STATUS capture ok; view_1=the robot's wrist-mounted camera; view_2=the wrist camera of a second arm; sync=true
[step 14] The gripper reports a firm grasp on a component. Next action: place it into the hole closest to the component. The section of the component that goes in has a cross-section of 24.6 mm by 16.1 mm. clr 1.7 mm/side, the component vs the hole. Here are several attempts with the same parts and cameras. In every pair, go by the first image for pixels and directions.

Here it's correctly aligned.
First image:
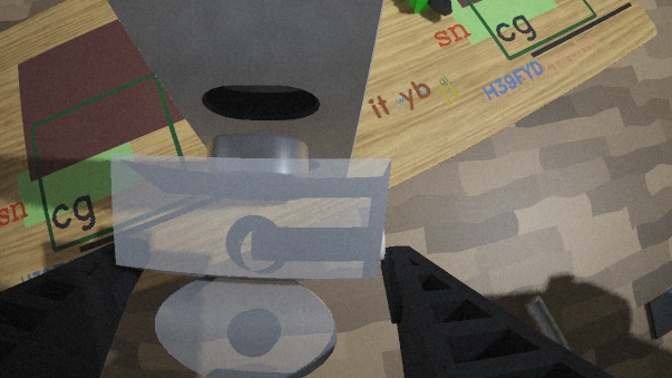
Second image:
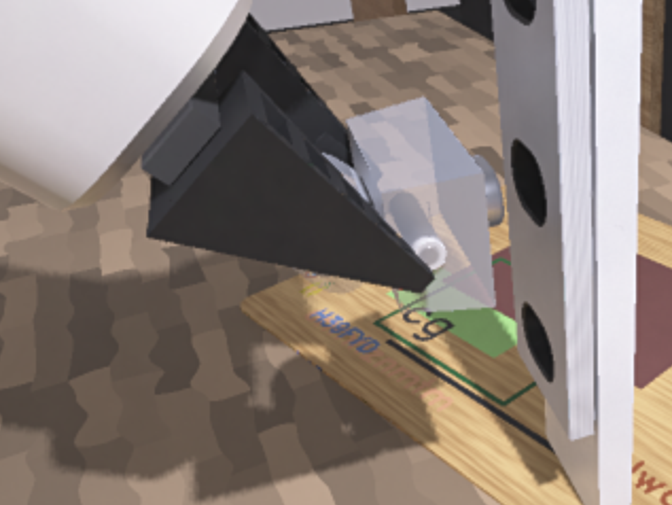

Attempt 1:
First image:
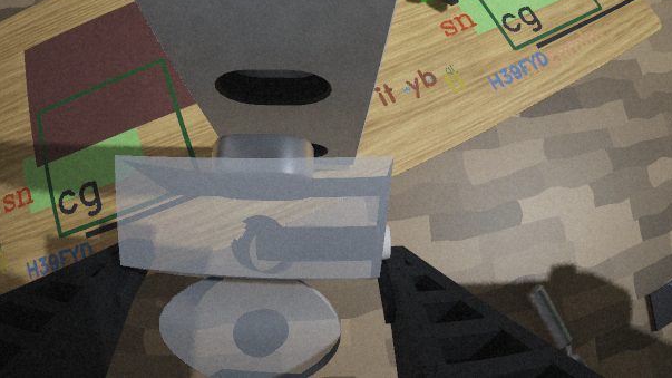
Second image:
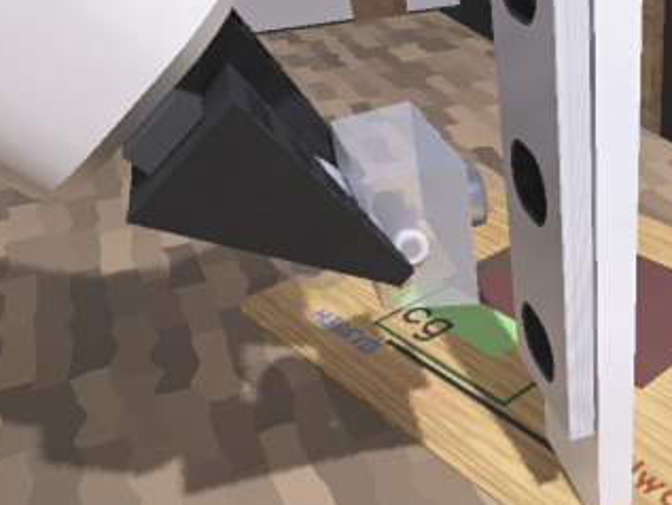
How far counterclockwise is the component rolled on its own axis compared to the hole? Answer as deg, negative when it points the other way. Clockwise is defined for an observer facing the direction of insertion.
3
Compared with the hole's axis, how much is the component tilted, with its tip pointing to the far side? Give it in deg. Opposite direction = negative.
2
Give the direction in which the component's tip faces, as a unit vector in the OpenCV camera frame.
[0.00, -0.89, 0.46]

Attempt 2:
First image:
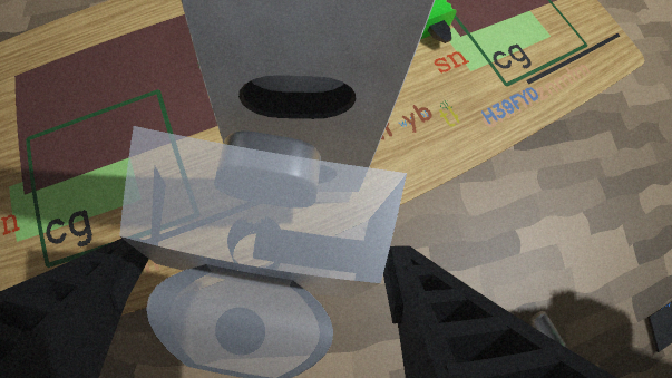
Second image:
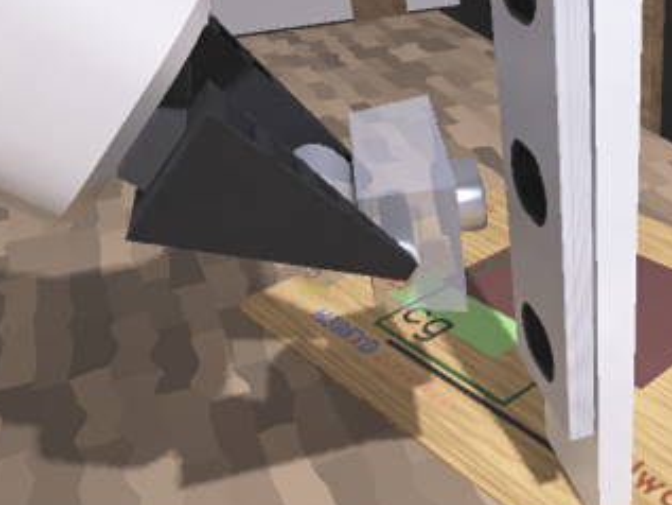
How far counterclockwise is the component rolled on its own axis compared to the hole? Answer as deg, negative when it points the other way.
-4
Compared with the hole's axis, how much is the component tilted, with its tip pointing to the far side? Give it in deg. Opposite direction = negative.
1
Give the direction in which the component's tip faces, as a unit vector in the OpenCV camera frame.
[0.12, -0.82, 0.56]
